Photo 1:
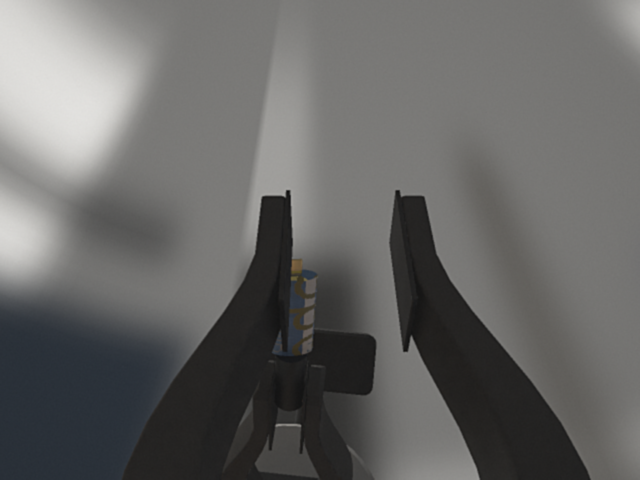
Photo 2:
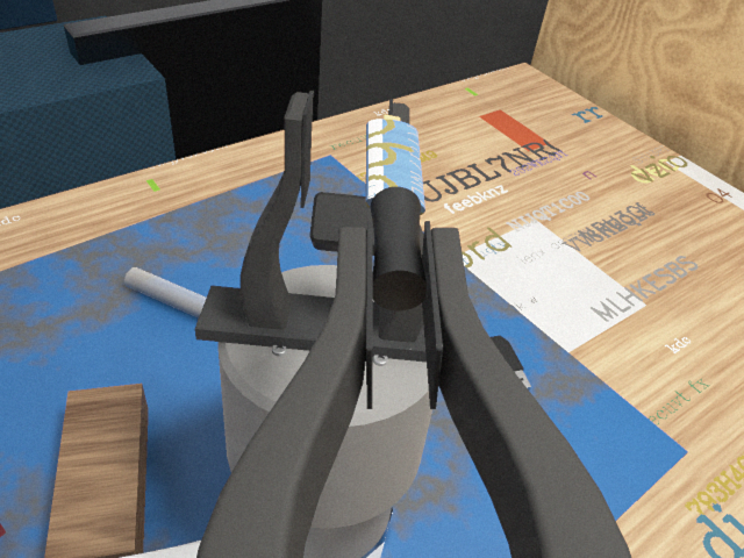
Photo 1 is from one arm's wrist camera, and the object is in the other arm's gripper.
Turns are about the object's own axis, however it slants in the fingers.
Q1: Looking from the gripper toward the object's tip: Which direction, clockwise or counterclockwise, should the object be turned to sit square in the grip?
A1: counterclockwise

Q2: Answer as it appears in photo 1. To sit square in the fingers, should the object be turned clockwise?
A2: yes

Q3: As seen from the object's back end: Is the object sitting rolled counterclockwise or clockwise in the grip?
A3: clockwise

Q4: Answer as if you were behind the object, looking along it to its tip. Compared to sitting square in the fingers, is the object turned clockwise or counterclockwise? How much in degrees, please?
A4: clockwise, 11.2°
